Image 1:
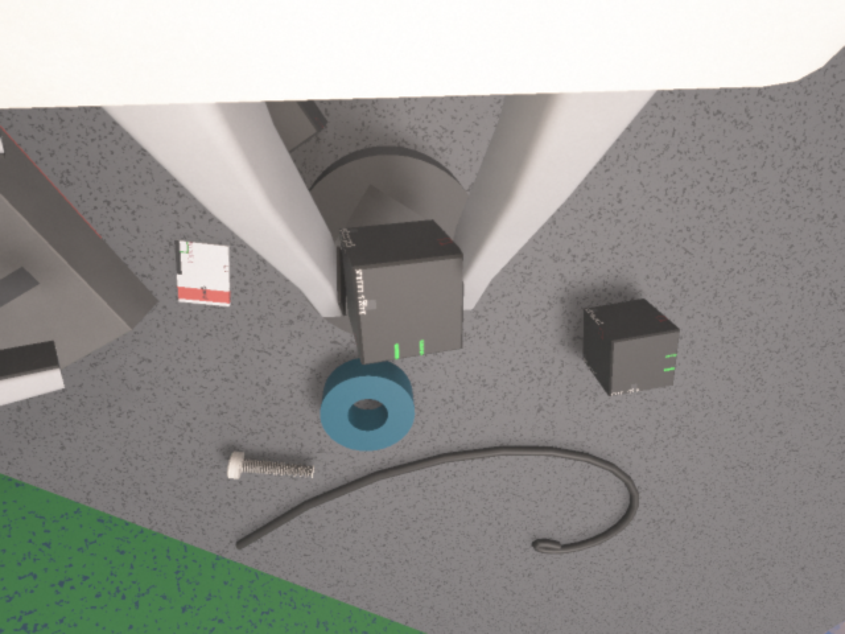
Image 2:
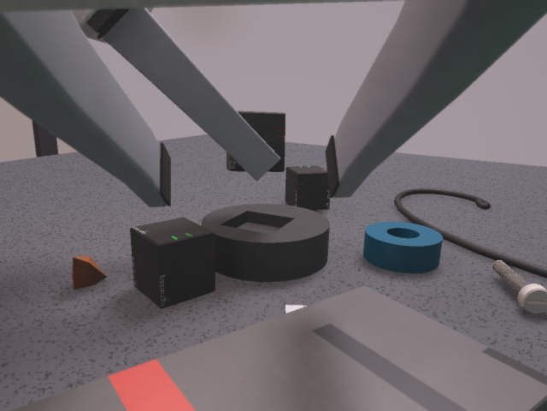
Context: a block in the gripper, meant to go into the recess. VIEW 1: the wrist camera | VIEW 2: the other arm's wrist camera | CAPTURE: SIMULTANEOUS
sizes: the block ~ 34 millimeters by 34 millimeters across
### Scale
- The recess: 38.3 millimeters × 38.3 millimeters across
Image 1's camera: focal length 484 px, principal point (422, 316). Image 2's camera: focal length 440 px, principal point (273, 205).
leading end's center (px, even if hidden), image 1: (389, 267)
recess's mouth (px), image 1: (385, 245)
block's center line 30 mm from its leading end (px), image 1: (407, 302)
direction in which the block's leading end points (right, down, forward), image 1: [-0.25, -0.46, 0.85]
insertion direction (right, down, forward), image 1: [-0.09, -0.46, 0.88]
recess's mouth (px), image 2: (258, 221)
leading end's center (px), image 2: (254, 171)
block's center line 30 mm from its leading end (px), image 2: (254, 124)
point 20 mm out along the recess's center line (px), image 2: (258, 192)
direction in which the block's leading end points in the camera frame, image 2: [-0.02, 0.99, 0.10]
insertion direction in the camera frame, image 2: [-0.02, 0.96, 0.27]
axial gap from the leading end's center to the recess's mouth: 0.0346 m
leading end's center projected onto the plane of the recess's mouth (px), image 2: (253, 221)
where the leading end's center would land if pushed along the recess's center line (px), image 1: (386, 237)
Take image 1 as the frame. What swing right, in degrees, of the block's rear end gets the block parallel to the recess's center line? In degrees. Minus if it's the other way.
-9.5
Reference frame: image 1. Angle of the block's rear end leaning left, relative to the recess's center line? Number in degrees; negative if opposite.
-9.5
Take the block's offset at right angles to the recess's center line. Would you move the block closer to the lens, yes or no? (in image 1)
No
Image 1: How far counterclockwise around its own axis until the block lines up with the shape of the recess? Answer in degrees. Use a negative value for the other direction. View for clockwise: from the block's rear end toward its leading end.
-35.0
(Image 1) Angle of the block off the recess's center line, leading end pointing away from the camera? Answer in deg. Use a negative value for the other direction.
-1.5
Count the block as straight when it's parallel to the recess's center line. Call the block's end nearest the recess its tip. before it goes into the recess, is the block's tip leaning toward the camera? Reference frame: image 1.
yes
